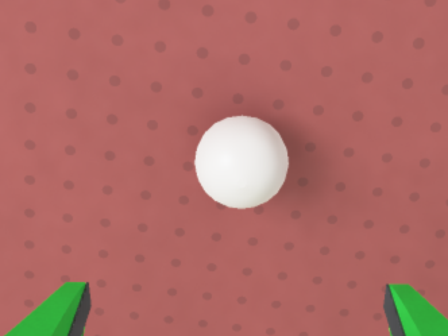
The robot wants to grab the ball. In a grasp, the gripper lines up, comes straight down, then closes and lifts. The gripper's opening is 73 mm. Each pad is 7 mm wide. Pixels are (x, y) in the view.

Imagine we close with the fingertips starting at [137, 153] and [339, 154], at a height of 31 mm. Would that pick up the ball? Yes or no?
No
